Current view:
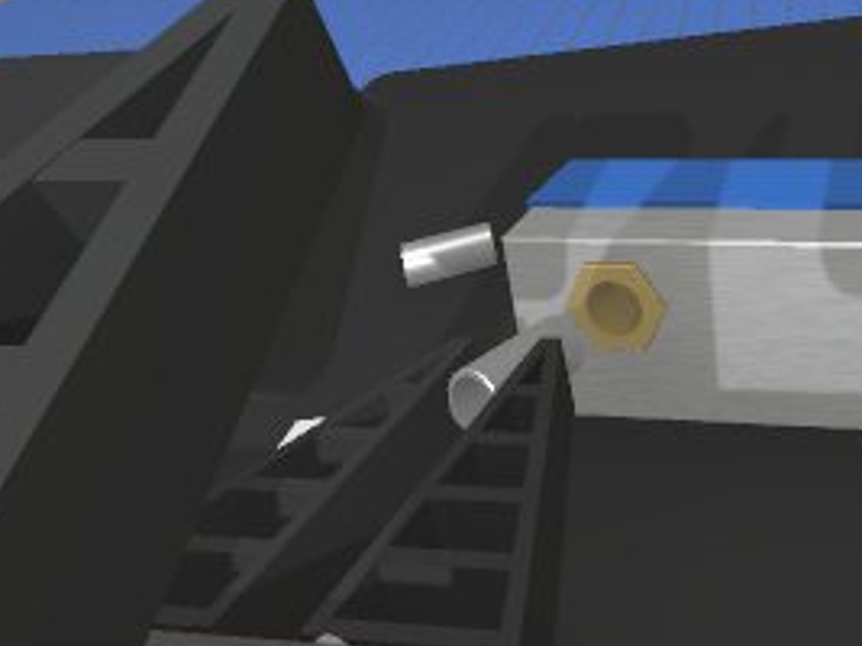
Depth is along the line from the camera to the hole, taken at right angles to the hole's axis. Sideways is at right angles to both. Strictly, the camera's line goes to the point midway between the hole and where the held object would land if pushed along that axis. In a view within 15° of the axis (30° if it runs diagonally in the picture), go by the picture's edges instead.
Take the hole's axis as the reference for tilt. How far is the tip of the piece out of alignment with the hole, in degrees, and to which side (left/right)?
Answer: 14.5 degrees, right
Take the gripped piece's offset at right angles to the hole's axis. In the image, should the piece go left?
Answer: No
